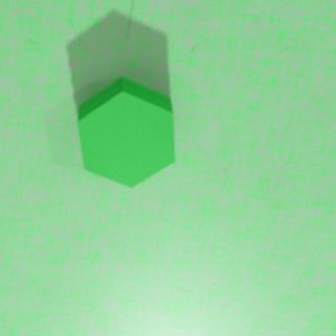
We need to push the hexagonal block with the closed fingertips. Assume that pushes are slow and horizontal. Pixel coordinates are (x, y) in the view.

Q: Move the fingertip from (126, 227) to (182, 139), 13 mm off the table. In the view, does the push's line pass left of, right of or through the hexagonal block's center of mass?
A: Right of it

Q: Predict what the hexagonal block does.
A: It slides, and turns counterclockwise by about 25° (seen from above).
